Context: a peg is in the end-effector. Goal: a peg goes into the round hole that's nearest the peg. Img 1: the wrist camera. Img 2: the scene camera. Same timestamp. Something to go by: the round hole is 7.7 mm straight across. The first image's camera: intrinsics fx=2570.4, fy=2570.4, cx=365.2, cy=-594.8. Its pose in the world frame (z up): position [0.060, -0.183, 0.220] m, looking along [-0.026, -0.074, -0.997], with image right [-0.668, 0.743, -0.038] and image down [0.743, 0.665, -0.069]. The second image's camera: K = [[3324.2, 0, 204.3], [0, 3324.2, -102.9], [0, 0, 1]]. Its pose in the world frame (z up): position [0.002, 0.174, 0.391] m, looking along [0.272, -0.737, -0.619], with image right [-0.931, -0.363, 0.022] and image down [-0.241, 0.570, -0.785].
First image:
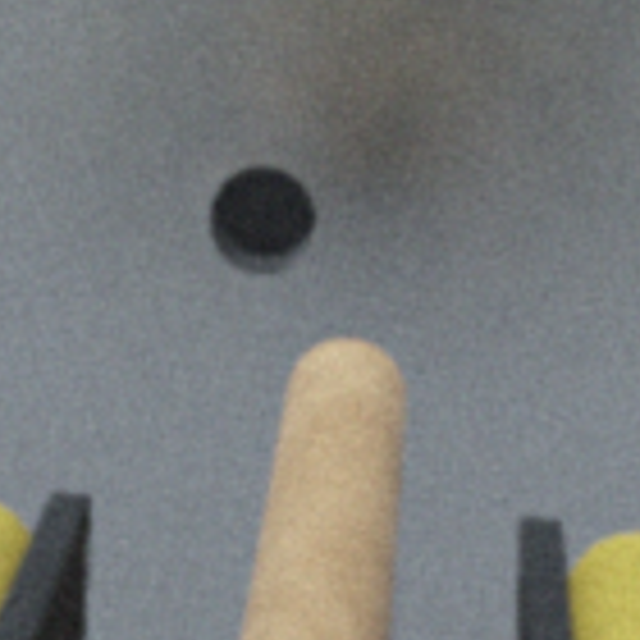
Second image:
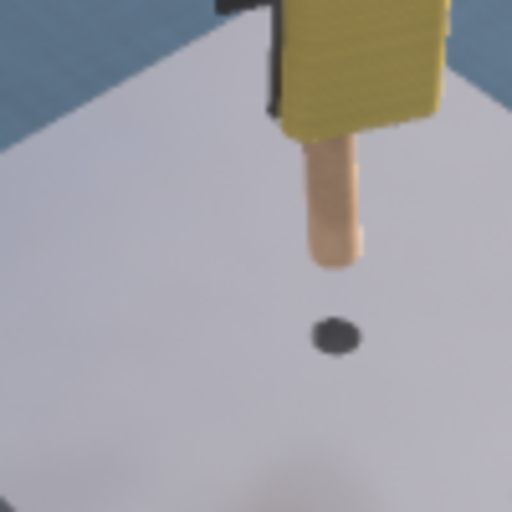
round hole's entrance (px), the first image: x=262, y=220
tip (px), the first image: x=347, y=399
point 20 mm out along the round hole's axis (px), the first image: x=238, y=296
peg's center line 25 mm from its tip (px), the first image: x=322, y=590
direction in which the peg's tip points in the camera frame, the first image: [0.04, -0.01, 1.00]
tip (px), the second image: x=334, y=250
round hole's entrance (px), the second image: x=335, y=336
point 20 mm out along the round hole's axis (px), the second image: x=341, y=240
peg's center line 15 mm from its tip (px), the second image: x=331, y=175
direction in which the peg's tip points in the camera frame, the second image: [0.06, 0.77, 0.64]
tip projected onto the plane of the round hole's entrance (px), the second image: x=326, y=377
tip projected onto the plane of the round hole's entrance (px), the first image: x=363, y=285

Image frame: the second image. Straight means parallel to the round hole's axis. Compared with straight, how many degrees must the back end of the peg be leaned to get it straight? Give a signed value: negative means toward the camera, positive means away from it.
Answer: +1.7°

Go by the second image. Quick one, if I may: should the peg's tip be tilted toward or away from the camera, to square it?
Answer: Toward

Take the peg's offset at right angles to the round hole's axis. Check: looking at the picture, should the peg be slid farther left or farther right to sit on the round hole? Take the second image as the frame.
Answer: Farther right

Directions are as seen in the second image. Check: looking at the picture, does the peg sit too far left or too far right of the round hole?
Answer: Too far left

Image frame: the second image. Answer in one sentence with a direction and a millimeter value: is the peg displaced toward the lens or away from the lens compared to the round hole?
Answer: It is displaced 8.6 mm toward the lens.
